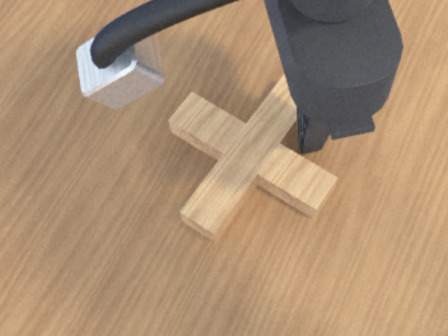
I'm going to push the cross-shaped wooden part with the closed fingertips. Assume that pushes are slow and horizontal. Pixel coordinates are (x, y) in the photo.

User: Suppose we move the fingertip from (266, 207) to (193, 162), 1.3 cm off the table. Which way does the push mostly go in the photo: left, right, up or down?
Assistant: left

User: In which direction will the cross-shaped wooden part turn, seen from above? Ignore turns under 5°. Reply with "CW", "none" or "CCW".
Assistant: CW
